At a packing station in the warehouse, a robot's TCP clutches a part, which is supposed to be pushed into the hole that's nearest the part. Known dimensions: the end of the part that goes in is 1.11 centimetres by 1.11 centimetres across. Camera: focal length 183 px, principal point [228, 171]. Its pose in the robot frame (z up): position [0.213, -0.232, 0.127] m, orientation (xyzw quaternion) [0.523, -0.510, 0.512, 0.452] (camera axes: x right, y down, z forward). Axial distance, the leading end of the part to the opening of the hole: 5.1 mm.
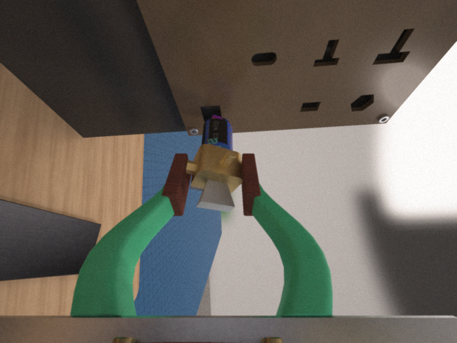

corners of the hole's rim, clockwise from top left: [200, 107], [219, 105], [221, 120], [204, 121]
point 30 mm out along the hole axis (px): [209, 149]
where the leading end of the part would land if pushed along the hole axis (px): [218, 115]
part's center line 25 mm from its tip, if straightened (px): [216, 151]
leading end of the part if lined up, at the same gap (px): [211, 119]
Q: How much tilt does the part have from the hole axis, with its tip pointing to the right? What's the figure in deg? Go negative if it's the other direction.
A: -0.2
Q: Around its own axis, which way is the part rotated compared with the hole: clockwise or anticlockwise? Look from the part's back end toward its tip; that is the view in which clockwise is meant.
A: clockwise
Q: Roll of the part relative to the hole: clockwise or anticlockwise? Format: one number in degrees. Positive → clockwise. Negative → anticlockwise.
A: 29.1
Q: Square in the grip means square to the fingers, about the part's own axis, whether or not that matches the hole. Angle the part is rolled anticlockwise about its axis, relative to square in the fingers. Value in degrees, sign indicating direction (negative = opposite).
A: -24.3
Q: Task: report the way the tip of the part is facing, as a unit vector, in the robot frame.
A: [0.88, -0.48, -0.01]
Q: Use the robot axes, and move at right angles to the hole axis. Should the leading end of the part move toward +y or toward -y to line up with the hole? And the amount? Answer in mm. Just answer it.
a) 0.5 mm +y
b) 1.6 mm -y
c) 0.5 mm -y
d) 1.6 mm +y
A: d
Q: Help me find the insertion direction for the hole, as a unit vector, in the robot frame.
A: [0.89, -0.46, 0.00]
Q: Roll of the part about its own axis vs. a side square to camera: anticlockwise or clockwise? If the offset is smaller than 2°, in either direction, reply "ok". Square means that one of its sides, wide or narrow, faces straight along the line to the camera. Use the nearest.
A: clockwise
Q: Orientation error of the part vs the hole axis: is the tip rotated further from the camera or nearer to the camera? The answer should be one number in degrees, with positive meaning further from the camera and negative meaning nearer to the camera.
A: 1.3
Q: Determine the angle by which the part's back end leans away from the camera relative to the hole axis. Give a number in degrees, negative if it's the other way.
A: -1.3
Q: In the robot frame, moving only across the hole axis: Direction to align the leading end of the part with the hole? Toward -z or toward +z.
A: -z
